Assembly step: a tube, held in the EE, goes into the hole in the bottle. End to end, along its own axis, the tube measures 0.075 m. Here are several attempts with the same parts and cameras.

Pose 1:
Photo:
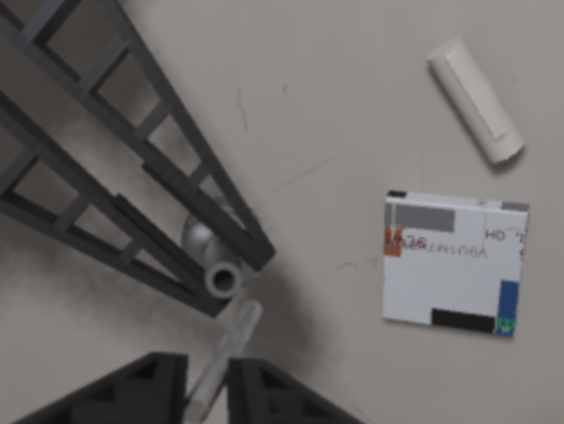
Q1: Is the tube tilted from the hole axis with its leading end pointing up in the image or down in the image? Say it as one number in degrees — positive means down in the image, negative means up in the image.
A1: 1

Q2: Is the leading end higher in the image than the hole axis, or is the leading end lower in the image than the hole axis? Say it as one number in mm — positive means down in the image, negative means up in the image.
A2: 6.4
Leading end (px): x=251, y=310

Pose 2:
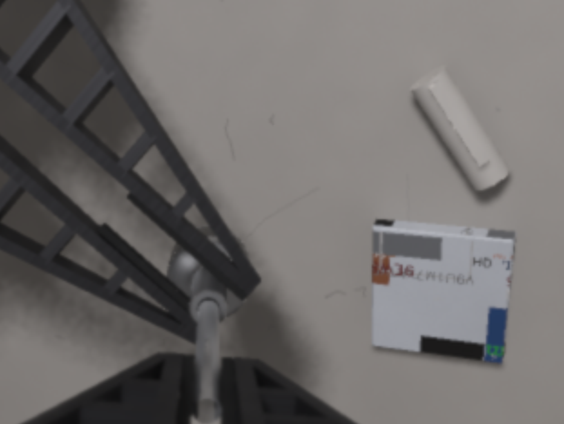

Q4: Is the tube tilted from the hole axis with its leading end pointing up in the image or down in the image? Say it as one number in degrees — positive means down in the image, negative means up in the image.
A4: 0

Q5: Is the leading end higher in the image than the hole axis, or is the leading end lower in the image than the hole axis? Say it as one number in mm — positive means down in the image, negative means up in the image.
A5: 0.0
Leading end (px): x=208, y=310
